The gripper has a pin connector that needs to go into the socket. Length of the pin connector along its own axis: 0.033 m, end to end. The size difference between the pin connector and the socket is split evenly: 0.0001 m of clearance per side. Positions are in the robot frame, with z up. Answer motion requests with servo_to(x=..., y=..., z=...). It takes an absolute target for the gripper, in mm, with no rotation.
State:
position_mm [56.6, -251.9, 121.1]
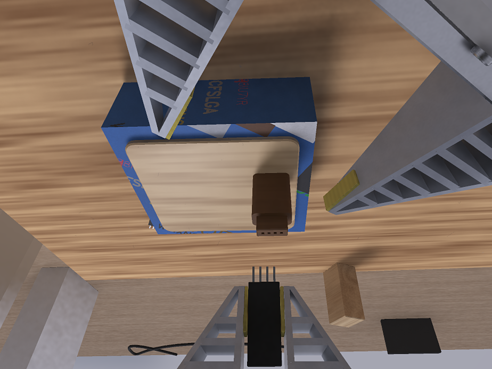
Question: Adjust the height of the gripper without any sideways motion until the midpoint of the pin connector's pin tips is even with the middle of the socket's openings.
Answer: servo_to(x=56.6, y=-251.9, z=105.2)
